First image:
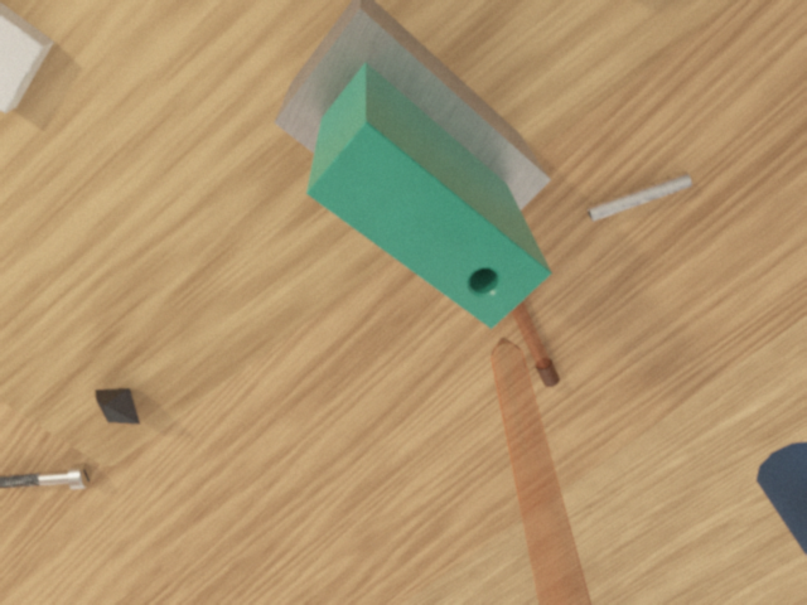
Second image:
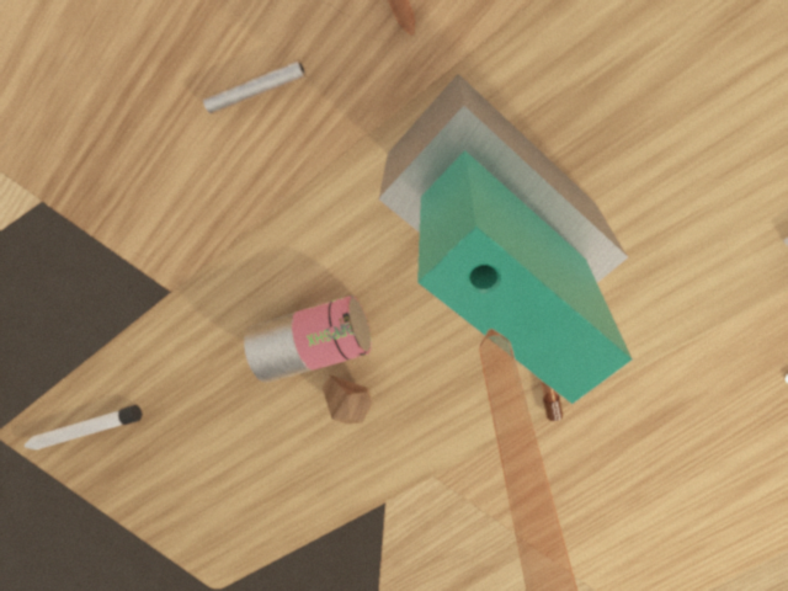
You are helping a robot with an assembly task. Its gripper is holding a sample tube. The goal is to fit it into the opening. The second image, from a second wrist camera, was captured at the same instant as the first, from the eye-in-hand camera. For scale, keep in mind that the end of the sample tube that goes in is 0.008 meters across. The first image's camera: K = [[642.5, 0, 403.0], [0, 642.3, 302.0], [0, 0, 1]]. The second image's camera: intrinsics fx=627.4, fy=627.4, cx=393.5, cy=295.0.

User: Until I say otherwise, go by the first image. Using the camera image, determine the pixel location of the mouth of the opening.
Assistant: (484, 282)
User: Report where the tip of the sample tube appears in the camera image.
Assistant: (503, 340)
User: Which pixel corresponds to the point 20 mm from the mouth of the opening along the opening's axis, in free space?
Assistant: (496, 320)
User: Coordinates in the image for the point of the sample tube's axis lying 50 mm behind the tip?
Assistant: (538, 491)
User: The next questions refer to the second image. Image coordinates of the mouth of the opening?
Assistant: (483, 278)
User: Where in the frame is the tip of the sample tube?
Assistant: (491, 332)
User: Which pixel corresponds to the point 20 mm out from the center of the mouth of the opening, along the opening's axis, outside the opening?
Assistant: (489, 313)
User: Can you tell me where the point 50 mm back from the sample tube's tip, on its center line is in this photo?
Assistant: (525, 479)
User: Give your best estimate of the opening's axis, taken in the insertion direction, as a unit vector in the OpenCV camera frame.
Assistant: [0.05, -0.51, 0.86]
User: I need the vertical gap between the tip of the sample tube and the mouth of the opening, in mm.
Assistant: 29.2 mm
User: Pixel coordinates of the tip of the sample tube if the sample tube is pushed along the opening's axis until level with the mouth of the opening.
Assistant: (483, 278)
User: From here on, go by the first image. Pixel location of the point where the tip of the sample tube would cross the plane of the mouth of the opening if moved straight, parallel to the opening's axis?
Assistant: (485, 282)
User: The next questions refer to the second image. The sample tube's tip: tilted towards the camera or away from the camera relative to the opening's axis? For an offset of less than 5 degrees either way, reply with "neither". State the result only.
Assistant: neither
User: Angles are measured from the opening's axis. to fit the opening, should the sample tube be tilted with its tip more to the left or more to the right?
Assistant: right
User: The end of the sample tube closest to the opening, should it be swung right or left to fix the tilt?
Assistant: It should be swung right.
